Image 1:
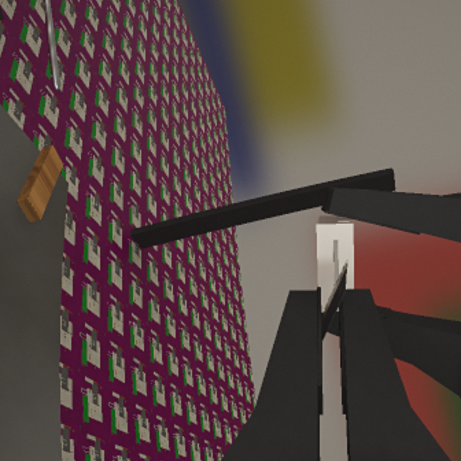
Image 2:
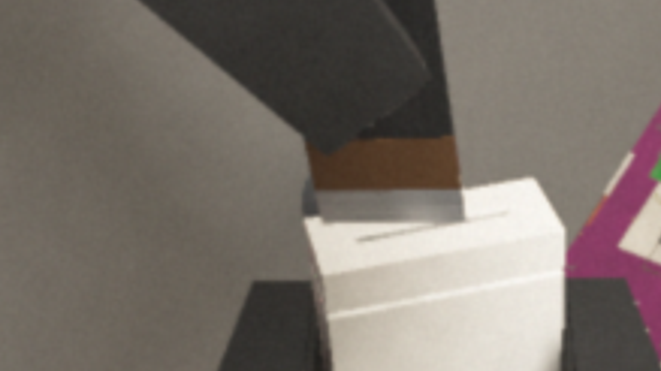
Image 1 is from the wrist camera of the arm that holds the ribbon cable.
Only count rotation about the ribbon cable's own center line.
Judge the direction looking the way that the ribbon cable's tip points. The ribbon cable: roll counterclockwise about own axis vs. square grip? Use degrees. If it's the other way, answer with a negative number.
-25
